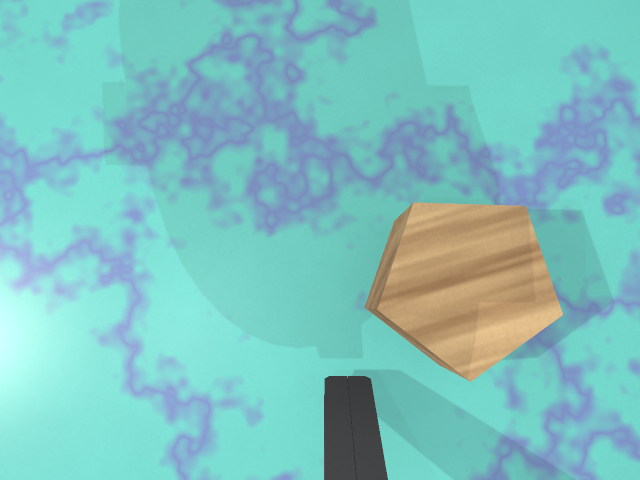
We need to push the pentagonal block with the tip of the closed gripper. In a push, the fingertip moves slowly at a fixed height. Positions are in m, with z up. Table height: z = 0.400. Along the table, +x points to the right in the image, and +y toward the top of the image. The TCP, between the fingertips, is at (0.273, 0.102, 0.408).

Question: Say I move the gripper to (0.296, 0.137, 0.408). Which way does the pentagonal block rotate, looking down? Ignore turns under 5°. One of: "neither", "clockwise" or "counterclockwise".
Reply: clockwise

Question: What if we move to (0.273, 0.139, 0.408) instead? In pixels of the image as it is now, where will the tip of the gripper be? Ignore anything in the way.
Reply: (346, 254)

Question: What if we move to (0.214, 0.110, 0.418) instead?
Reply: (132, 356)

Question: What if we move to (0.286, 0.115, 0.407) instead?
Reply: (391, 335)
